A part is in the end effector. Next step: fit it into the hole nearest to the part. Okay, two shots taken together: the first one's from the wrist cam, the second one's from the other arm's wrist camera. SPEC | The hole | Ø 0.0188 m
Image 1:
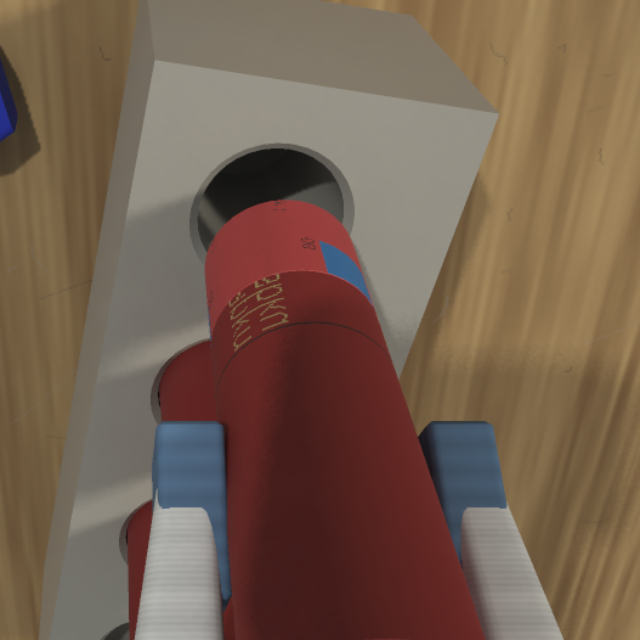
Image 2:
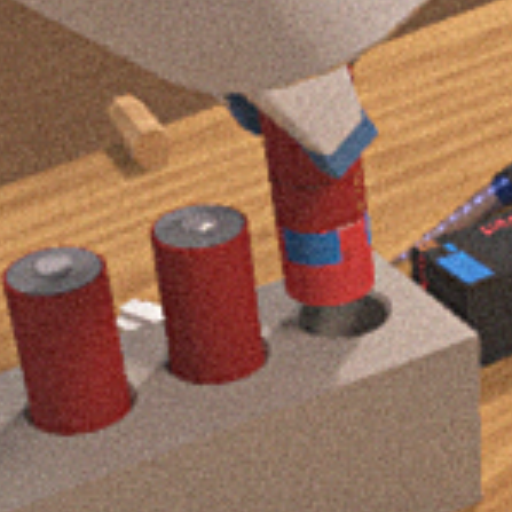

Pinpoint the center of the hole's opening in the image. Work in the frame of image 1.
(271,221)
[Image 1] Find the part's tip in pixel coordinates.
(279,266)
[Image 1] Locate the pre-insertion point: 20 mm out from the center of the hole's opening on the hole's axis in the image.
(295,301)
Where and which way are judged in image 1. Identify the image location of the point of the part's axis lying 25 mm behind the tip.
(304,388)
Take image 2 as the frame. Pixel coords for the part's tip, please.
(330,284)
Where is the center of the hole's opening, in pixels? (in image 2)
(341,311)
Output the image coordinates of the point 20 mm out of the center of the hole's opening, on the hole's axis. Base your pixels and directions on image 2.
(334,225)
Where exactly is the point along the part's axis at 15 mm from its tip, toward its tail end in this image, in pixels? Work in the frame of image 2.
(321,218)
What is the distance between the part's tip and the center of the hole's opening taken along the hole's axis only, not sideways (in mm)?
7.5
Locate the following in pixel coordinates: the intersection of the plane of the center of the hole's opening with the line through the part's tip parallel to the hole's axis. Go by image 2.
(332,315)
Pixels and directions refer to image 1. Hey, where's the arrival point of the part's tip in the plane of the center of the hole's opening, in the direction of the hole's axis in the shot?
(271,237)
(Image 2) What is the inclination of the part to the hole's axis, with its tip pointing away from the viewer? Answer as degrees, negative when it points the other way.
-1
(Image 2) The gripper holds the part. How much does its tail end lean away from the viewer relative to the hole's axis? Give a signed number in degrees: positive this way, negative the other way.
1
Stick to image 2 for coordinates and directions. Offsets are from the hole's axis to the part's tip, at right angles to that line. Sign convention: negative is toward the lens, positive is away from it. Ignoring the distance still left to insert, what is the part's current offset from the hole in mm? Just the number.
-1.5
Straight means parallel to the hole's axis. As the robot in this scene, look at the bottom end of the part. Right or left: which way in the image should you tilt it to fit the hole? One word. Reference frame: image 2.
left
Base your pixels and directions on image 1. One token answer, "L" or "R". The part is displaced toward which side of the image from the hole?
L
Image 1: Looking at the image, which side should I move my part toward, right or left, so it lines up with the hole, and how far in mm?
Right, 0.7 mm
